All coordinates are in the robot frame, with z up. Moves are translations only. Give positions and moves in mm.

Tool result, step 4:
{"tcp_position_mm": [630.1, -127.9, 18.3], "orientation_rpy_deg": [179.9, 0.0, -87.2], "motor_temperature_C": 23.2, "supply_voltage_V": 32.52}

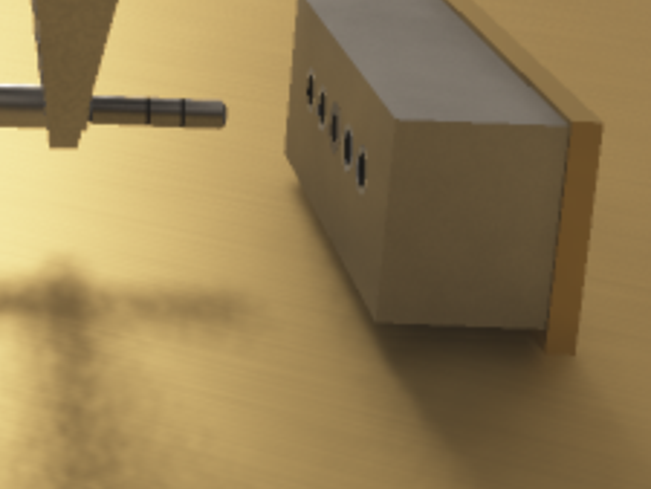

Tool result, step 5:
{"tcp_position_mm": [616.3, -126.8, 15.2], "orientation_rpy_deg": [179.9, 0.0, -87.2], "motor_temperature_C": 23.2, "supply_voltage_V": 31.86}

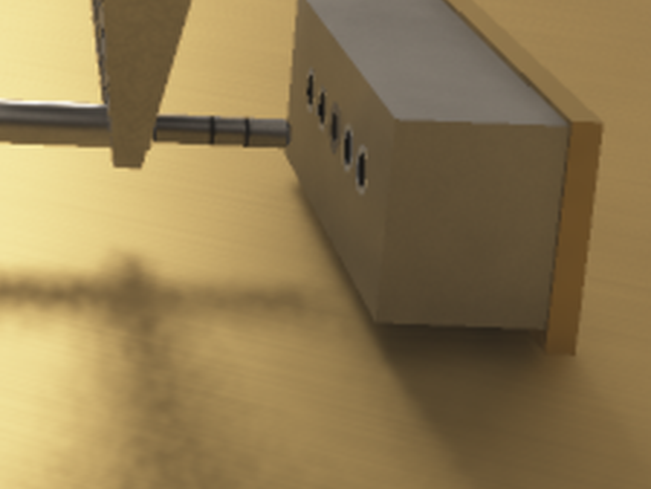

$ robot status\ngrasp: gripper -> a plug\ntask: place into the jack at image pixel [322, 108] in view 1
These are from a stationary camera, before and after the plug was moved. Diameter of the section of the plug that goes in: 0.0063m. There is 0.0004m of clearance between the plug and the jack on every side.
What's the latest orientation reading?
[179.9, 0.0, -87.2]

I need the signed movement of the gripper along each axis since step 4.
[-13.8, 1.1, -3.1]

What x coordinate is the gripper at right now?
616.3 mm
